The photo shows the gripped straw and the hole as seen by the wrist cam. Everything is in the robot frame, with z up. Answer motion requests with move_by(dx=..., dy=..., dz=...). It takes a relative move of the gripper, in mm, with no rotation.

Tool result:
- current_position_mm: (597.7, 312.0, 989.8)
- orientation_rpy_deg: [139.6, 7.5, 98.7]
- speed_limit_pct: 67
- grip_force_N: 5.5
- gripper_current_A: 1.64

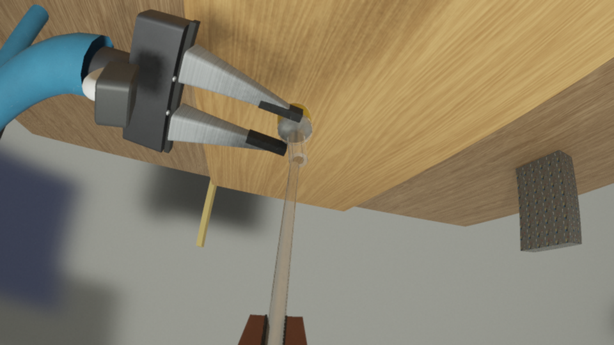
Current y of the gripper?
312.0 mm
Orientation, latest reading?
[139.6, 7.5, 98.7]
